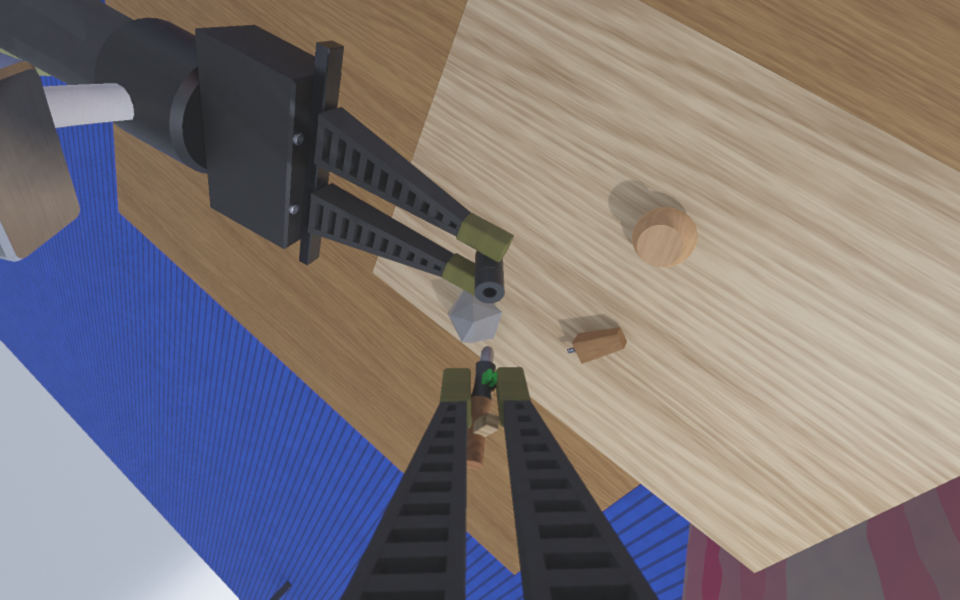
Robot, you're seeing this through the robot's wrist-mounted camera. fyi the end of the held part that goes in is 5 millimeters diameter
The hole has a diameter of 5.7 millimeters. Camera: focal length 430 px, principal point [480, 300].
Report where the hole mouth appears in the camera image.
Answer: [489, 293]
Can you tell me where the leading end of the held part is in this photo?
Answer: [488, 348]
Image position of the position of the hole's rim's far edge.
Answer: [489, 297]
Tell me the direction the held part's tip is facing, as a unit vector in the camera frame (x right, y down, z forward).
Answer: [0.13, -0.77, 0.63]
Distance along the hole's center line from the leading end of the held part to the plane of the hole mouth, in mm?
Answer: 23.4 mm
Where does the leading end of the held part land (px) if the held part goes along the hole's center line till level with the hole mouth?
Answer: [487, 303]
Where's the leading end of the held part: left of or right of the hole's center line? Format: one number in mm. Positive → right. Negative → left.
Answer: -0.8
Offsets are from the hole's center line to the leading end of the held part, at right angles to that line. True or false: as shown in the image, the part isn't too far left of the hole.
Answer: False
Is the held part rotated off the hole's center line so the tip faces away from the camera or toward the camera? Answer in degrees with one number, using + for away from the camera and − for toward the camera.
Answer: -4.6
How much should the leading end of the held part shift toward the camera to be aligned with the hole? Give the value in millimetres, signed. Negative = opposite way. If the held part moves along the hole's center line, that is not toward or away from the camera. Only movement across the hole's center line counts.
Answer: 6.2
